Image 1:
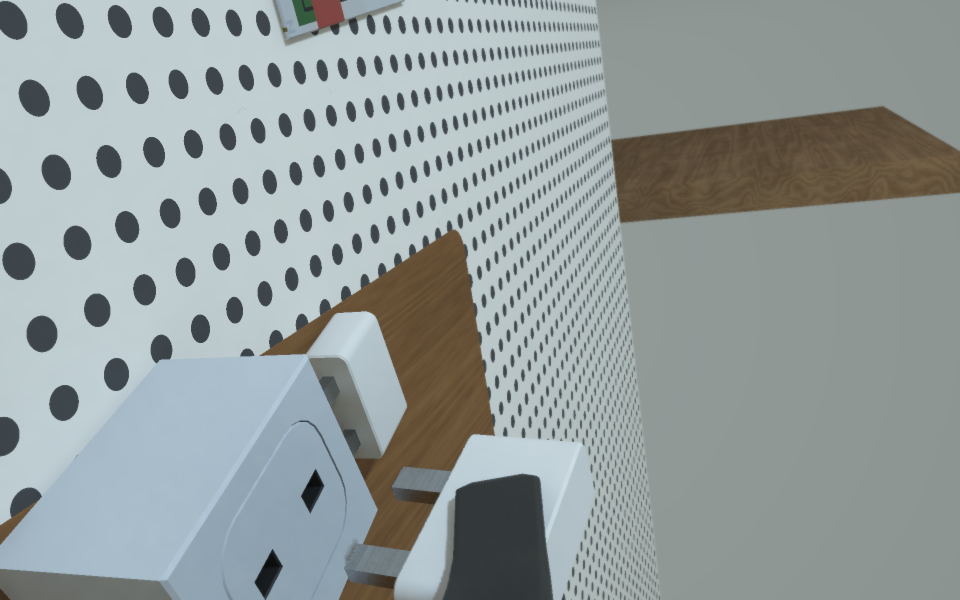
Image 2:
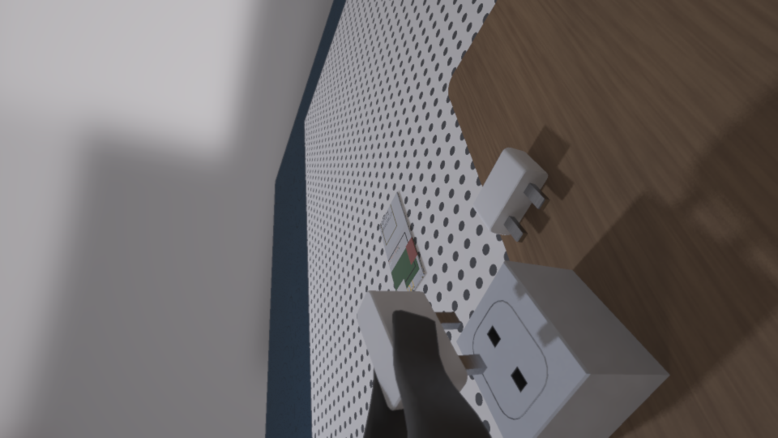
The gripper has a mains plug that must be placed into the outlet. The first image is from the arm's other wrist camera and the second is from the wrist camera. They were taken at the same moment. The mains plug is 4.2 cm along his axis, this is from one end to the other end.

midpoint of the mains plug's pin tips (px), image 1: (376, 520)
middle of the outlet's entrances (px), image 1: (292, 530)
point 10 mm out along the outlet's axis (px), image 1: (333, 532)
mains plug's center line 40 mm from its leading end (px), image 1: (555, 544)
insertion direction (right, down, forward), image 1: [-0.94, 0.06, 0.34]
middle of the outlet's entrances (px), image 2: (505, 356)
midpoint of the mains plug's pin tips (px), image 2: (468, 341)
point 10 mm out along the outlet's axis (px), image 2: (486, 356)
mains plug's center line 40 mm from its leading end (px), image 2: (382, 345)
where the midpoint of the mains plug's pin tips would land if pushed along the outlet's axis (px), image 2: (502, 342)
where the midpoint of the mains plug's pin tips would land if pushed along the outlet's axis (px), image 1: (306, 517)

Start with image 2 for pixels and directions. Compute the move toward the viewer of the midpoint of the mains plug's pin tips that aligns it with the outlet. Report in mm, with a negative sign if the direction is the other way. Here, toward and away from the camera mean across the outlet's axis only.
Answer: 1.8

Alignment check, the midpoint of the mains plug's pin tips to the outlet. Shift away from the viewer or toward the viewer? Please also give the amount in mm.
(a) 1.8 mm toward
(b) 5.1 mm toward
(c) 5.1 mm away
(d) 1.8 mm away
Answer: a

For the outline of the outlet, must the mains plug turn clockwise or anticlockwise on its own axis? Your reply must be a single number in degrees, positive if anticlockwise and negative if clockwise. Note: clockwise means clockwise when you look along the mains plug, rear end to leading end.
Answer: 2

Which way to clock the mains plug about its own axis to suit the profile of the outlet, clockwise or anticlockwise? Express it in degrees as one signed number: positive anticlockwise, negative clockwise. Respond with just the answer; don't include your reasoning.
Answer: 2

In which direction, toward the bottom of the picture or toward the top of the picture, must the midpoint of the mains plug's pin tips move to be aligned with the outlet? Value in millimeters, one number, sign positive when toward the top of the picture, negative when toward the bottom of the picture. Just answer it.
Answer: -5.6

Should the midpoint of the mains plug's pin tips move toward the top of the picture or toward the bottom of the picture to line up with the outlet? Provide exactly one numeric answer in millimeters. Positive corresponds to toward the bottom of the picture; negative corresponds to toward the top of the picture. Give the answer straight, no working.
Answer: 5.6

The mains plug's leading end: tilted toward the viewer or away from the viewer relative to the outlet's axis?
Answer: away

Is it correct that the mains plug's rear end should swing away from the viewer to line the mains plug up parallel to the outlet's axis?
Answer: yes

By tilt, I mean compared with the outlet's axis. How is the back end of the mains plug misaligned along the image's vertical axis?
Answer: Tilted down

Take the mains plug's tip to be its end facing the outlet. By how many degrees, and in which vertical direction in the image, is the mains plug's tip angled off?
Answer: 4° up

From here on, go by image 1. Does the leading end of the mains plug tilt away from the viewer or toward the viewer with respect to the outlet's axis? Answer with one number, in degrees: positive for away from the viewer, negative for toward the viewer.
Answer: 4

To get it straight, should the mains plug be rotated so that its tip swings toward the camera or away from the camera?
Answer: Toward the camera

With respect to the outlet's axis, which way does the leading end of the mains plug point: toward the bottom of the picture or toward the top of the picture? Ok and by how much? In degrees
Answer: up, 4°

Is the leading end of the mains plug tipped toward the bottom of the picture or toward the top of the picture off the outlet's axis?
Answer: up
